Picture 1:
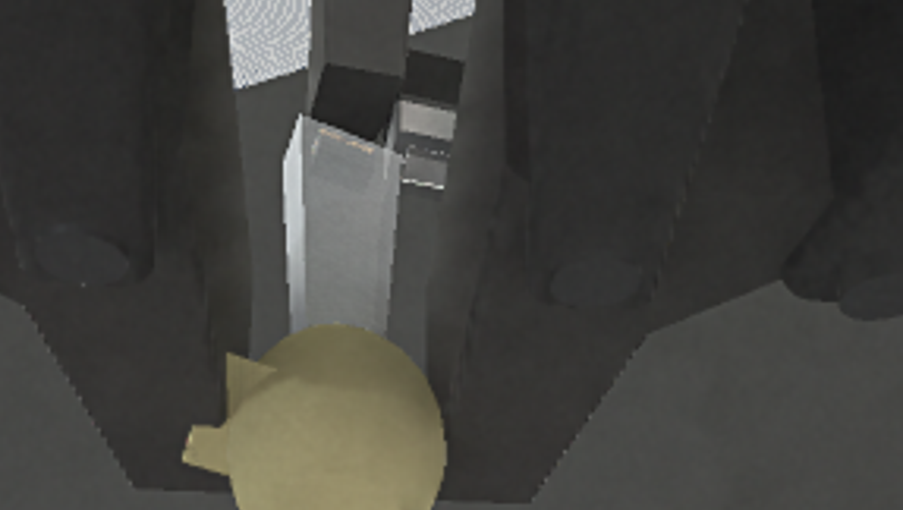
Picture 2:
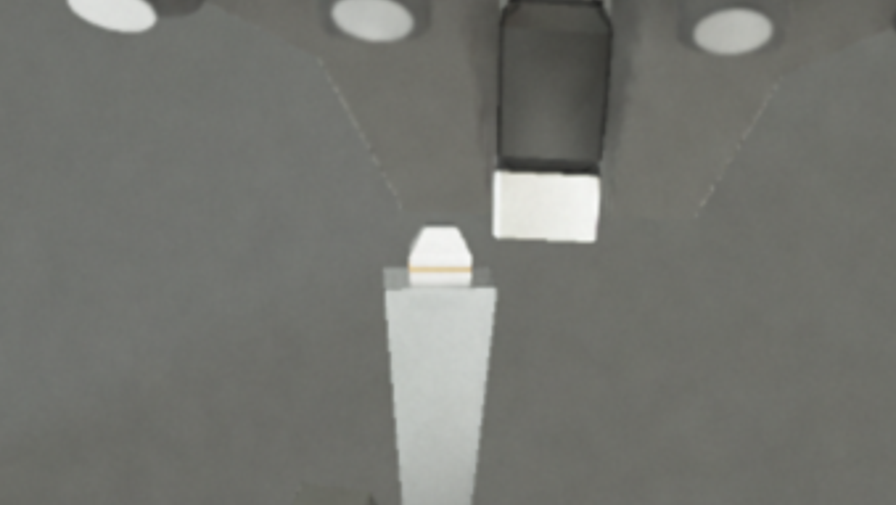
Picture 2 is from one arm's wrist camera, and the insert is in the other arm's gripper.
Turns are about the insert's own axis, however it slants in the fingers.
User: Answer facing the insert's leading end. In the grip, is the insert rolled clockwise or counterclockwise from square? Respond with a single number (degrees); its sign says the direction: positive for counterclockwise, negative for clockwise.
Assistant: +19
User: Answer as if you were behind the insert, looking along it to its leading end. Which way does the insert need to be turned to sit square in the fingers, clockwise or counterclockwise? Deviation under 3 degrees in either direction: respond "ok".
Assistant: counterclockwise
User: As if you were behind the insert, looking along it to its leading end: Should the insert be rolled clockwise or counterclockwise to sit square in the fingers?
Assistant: counterclockwise
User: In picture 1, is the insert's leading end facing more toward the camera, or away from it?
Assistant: away
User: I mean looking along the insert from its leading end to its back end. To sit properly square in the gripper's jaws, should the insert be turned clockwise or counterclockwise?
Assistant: clockwise
